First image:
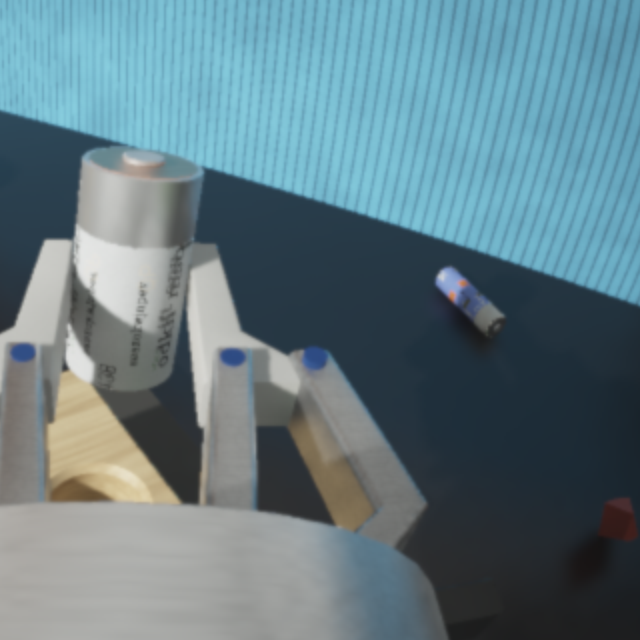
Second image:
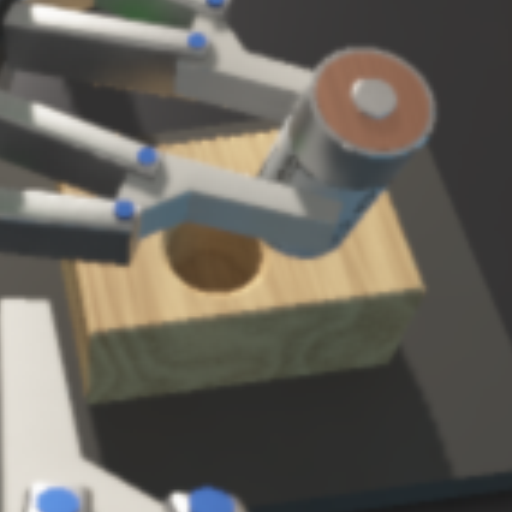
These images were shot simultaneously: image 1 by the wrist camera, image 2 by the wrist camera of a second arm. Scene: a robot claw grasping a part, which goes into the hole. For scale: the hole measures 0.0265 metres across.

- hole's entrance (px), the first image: (94, 507)
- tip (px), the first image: (119, 361)
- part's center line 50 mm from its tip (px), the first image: (143, 161)
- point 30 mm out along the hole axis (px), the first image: (91, 431)
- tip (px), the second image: (297, 211)
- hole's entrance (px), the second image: (215, 249)
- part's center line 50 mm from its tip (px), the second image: (372, 100)
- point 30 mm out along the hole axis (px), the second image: (228, 185)
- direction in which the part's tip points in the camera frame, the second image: [-0.06, 0.41, 0.91]
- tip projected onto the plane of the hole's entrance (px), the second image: (275, 287)
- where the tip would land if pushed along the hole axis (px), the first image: (118, 454)
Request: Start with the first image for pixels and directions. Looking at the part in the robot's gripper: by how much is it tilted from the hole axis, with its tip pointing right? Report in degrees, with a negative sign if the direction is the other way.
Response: -5
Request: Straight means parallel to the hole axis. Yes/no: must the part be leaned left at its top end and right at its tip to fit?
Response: yes
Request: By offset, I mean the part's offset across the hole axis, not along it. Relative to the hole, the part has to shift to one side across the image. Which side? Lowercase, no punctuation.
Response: left
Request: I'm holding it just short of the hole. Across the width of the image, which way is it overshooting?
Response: To the right.
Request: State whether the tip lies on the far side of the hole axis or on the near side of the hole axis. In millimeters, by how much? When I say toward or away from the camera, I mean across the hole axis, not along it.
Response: far side, 18.2 mm
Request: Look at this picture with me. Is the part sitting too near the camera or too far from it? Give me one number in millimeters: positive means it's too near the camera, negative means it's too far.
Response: -18.2 mm
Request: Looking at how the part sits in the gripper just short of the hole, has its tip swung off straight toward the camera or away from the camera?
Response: Its tip has swung 9° toward the camera.
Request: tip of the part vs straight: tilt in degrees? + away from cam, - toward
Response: -9°
